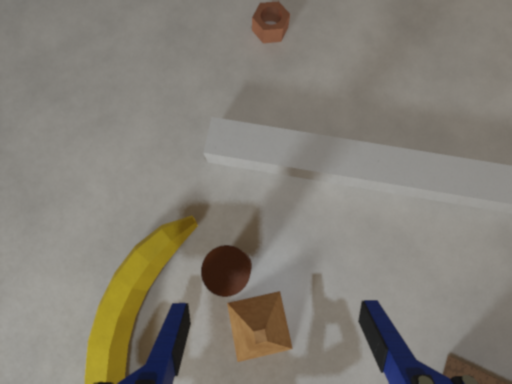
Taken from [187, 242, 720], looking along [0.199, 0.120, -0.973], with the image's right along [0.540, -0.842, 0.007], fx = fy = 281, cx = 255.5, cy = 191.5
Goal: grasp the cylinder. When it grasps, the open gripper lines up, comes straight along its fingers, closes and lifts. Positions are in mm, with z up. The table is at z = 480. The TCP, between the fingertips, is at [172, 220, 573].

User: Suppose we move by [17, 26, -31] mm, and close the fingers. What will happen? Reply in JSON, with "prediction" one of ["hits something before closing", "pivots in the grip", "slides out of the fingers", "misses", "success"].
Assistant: {"prediction": "success"}

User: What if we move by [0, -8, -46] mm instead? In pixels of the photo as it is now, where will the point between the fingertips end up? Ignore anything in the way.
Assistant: [279, 305]

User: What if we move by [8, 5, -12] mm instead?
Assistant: [272, 289]

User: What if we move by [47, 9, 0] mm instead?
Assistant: [306, 221]

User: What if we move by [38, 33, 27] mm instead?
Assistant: [260, 200]
